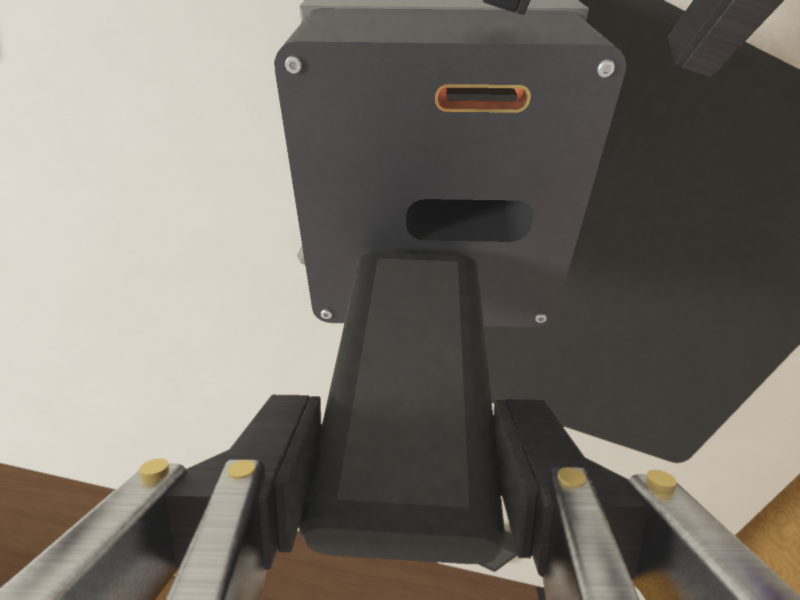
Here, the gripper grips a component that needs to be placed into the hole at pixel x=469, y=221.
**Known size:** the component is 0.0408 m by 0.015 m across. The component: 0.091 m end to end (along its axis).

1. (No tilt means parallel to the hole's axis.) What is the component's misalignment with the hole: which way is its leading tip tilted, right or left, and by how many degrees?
Right, 2 degrees

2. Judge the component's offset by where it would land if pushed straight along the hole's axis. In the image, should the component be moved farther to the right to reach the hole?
Yes

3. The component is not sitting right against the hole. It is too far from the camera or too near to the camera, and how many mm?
Too far from the camera, by 13.7 mm.

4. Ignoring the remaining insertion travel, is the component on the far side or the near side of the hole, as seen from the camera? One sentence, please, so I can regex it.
It is on the far side.
